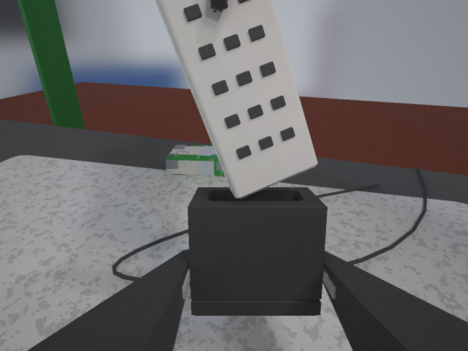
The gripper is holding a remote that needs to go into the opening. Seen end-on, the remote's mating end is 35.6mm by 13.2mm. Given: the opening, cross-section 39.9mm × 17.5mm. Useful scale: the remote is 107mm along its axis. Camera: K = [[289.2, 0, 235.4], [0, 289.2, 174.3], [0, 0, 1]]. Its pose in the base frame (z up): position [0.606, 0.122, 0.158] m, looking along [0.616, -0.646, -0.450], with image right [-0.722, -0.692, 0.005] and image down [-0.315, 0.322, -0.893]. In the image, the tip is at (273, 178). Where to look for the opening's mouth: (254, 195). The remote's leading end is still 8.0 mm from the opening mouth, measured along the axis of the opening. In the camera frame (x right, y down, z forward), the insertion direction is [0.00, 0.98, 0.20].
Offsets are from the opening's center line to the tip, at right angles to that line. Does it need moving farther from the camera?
Yes.
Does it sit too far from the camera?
No.
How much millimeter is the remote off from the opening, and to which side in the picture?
7.7 mm to the right
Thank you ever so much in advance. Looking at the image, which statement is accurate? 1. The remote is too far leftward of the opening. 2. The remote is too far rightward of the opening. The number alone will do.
2
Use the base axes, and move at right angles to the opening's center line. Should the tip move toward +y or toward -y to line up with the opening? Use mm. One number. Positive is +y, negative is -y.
2.2
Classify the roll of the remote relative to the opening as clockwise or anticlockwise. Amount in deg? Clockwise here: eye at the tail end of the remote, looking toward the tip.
Anticlockwise, 11°
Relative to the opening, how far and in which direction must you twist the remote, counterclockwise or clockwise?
Twist it 11° clockwise.
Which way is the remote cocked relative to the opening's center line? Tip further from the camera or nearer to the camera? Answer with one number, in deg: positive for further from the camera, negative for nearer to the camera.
10
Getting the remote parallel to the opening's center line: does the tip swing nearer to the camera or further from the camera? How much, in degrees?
Nearer, 10°
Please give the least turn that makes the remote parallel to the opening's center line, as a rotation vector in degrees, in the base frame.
[19, -9, -5]
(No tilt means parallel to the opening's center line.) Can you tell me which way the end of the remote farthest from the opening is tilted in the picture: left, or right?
Left
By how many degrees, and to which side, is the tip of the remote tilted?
19° to the right
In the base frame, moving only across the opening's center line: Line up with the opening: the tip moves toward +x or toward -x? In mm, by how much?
+x, 7.9 mm
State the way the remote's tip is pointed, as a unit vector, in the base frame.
[-0.34, -0.15, -0.93]
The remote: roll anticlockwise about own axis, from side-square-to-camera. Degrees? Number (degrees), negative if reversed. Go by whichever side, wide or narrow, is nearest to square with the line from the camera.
13
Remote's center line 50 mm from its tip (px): (231, 54)
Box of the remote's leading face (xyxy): [233, 160, 316, 199]
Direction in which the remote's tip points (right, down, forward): [0.34, 0.89, 0.31]
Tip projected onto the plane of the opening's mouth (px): (273, 197)
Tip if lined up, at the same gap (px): (255, 176)
